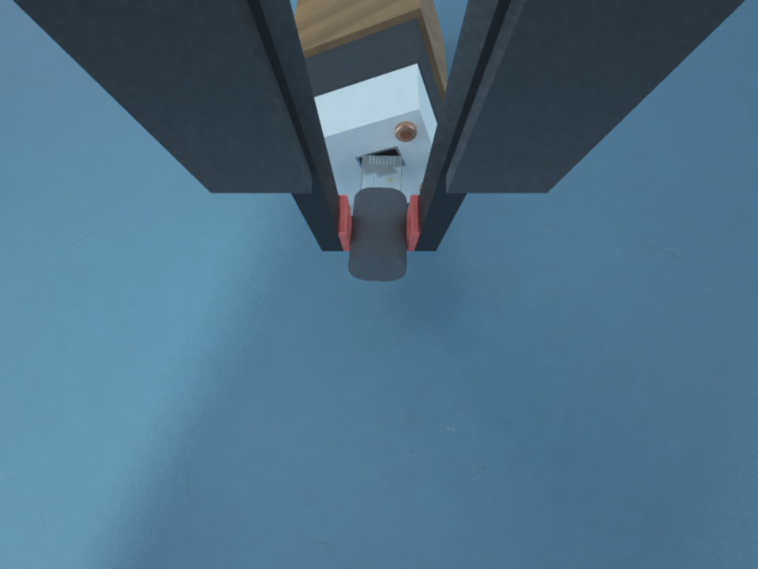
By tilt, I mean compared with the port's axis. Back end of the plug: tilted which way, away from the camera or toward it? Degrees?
Toward the camera, 3.0°
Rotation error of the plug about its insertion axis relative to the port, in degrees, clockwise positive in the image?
+20.7
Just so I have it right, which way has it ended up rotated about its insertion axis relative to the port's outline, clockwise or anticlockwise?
Clockwise
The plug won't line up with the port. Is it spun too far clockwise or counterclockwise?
It's spun 20.7° too far clockwise.
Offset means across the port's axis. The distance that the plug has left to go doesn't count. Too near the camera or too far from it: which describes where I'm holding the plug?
Too near the camera.
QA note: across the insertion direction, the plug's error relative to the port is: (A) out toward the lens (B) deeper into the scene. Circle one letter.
A
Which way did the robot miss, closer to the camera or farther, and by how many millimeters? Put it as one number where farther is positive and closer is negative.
-0.8 mm
